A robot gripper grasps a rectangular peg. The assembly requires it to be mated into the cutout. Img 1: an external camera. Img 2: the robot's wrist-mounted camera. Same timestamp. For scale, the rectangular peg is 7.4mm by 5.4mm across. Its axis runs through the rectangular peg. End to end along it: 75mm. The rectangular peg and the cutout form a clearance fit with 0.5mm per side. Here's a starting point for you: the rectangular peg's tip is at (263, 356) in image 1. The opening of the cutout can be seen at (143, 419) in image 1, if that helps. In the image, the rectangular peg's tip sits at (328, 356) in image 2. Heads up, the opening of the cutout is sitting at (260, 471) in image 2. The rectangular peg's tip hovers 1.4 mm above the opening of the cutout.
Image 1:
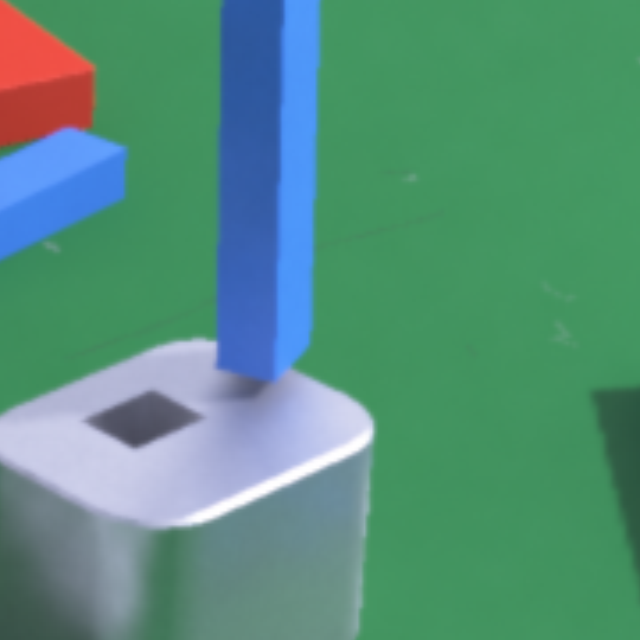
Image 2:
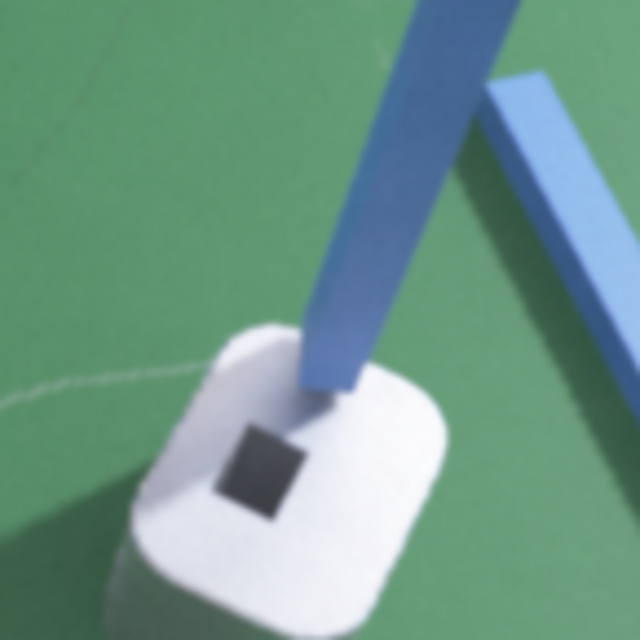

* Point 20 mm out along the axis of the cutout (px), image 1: (154, 201)
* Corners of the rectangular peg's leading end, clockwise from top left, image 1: (250, 330), (309, 343), (275, 382), (215, 369)
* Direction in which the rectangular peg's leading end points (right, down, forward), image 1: [0.01, 0.86, 0.50]
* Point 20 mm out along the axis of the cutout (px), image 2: (305, 360)
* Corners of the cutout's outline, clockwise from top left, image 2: (248, 421), (311, 452), (273, 523), (209, 491)
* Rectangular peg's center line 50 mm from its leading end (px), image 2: (453, 35)
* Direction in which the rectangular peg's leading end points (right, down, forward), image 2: [-0.26, 0.48, 0.84]
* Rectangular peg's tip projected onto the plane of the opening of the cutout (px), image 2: (324, 364)
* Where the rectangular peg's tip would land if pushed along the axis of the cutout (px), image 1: (262, 371)
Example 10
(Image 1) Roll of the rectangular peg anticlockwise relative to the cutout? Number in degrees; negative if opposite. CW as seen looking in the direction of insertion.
21
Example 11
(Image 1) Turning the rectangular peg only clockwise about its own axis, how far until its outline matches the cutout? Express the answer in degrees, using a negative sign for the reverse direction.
21
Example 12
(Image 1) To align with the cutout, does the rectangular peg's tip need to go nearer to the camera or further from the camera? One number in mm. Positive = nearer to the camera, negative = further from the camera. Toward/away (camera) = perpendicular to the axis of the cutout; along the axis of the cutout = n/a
9.6
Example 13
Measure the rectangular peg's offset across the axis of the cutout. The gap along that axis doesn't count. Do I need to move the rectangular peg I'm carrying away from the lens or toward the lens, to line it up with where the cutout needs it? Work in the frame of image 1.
I need to move it toward the lens.
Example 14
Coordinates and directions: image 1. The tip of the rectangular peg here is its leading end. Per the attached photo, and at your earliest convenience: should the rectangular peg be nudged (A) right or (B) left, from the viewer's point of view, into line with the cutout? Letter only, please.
B
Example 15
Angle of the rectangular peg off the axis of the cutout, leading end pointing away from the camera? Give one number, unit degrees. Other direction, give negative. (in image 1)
1
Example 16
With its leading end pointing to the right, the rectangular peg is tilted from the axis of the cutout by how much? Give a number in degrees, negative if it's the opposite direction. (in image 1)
2
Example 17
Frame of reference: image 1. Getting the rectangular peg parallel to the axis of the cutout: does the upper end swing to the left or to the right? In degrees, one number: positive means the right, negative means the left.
2
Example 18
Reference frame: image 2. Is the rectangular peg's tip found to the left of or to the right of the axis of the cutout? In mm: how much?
Right, 1.7 mm
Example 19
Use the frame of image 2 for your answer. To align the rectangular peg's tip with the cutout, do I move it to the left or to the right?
Left
